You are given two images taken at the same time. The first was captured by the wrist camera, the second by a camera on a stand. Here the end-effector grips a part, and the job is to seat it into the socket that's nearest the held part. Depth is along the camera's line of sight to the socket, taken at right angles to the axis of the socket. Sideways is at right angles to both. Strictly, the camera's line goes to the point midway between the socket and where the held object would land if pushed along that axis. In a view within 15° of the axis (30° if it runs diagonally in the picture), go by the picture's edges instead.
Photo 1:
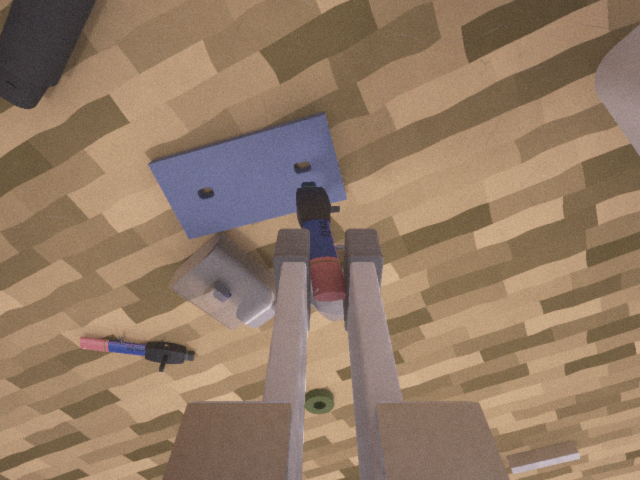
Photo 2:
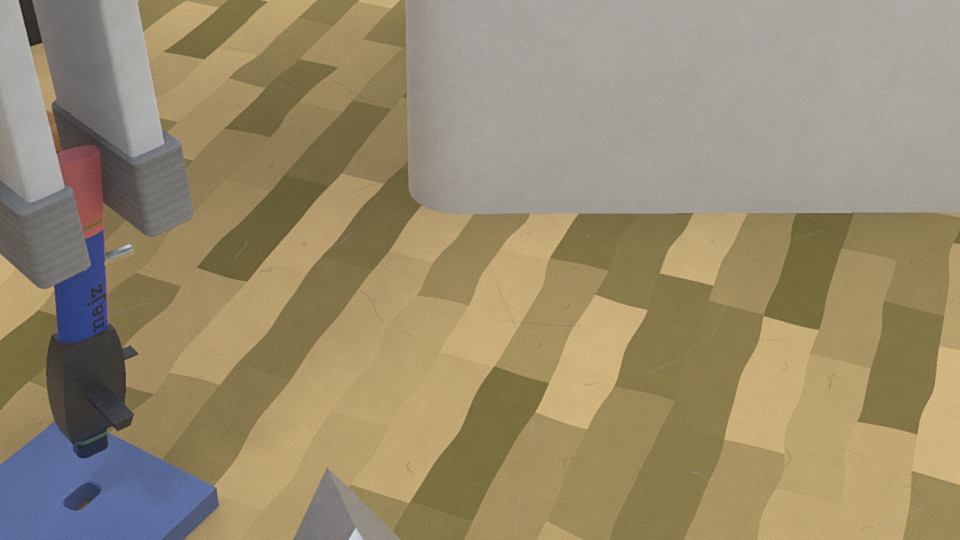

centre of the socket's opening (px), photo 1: (302, 167)
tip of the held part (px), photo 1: (308, 185)
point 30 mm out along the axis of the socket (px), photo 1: (301, 200)
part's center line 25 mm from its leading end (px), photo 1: (315, 219)
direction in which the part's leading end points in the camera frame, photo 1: [-0.12, -0.59, 0.80]
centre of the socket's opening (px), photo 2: (81, 495)
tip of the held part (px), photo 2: (90, 448)
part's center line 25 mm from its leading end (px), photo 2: (84, 343)
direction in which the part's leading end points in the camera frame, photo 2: [-0.12, 0.80, 0.58]
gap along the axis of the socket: 0.013 m
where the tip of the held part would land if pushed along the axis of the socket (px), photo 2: (101, 495)
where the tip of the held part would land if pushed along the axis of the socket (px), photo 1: (308, 173)
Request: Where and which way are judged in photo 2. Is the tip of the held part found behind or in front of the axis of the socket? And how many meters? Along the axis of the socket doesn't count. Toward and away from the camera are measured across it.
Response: 0.001 m in front
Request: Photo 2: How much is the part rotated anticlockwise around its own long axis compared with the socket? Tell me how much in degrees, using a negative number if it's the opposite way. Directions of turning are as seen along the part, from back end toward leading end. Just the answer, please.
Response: -15.1
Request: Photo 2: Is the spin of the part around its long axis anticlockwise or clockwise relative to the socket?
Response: clockwise
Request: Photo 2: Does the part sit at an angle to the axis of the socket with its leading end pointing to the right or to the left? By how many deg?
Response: 6.0 degrees left
